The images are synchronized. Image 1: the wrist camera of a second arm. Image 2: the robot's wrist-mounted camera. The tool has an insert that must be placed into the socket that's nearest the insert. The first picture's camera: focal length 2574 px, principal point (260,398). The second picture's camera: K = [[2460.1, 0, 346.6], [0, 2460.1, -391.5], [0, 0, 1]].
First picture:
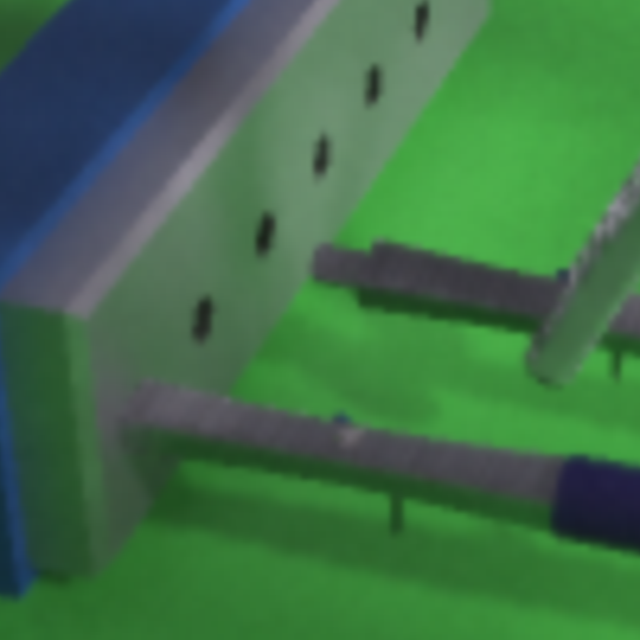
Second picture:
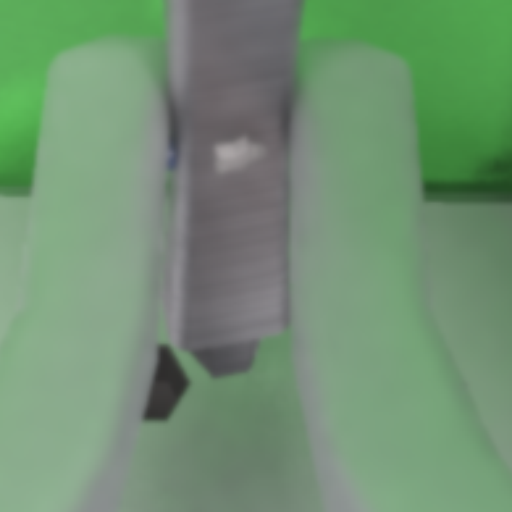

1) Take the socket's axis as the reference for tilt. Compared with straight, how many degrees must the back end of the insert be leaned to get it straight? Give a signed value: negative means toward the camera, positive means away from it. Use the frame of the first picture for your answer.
-2°
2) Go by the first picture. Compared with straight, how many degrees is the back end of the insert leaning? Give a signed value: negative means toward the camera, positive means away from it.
+2°
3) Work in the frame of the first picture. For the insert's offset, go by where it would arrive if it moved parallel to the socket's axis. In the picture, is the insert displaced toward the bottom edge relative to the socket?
Yes
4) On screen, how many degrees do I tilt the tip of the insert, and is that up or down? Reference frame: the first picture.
2°, down
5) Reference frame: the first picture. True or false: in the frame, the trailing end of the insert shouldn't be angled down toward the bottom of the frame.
True
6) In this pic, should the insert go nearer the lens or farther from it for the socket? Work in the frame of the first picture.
Farther
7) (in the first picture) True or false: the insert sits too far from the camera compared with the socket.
False
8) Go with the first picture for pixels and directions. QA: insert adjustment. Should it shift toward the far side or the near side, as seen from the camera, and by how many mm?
Far side, 4 mm
